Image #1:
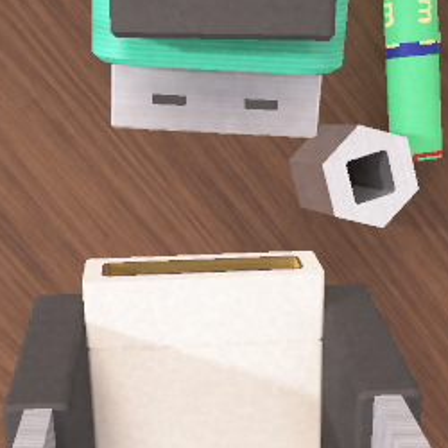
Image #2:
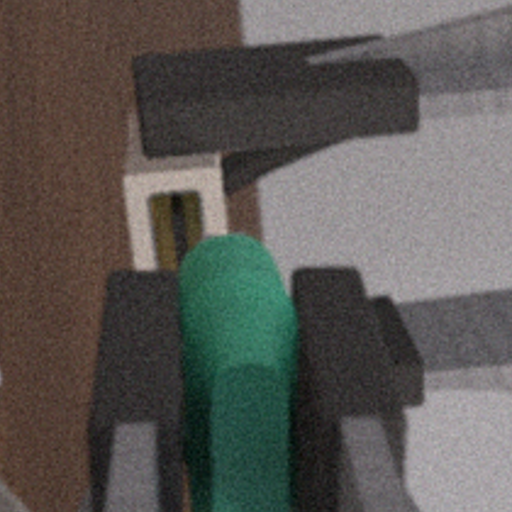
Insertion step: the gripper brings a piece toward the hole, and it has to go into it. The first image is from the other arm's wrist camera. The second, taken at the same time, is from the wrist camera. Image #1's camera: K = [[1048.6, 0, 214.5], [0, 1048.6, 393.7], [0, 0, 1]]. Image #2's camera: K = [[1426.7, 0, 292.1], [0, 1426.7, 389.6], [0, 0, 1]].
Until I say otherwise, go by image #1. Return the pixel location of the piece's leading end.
(214, 129)
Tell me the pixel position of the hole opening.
(202, 266)
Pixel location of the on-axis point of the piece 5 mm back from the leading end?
(216, 79)
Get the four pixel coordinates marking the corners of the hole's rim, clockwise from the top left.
(106, 264), (294, 256), (300, 268), (104, 276)
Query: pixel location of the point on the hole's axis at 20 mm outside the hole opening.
(196, 83)
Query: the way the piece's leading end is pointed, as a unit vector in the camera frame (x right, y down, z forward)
[-0.05, 0.90, 0.43]
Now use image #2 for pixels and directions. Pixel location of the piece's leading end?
(224, 339)
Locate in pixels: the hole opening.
(185, 291)
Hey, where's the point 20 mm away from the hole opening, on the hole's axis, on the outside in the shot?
(187, 376)
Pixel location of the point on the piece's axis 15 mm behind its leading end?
(238, 402)
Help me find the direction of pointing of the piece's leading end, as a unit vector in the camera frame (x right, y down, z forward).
[-0.12, -0.39, 0.91]
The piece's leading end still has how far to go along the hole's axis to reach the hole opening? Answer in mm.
16 mm
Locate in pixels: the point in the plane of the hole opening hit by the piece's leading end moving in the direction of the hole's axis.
(219, 275)
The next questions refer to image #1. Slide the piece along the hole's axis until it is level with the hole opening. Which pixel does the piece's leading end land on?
(217, 274)
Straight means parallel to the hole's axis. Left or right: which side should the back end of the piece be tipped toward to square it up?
Left
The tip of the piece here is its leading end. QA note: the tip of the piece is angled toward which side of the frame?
Left
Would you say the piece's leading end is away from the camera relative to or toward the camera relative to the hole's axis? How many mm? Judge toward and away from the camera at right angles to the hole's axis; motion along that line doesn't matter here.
4 mm toward
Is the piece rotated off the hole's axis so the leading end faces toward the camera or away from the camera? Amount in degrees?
3° away
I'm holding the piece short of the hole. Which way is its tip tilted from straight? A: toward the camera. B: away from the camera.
B
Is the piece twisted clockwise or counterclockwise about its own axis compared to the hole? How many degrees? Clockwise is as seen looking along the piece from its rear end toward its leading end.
5° clockwise
